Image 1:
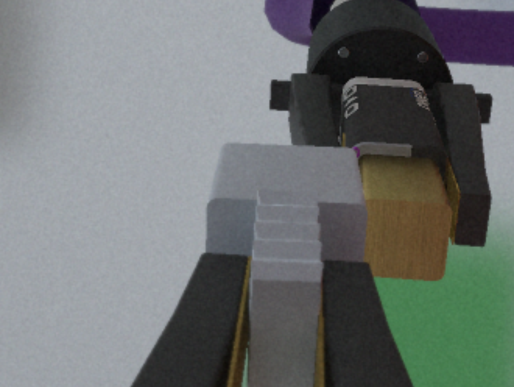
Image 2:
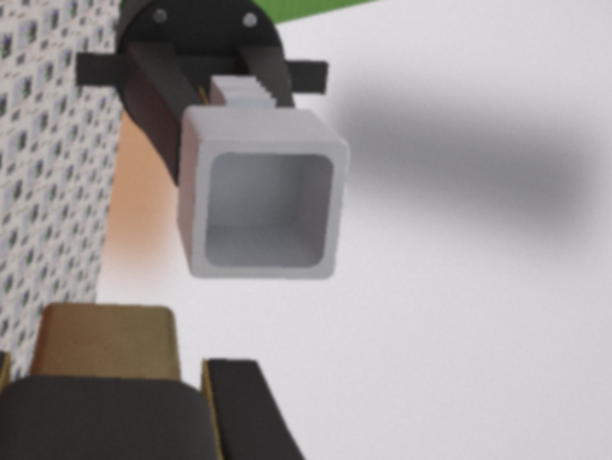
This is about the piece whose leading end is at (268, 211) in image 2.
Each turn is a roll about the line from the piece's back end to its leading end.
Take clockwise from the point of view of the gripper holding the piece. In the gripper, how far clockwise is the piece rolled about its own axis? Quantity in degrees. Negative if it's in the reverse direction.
0.0
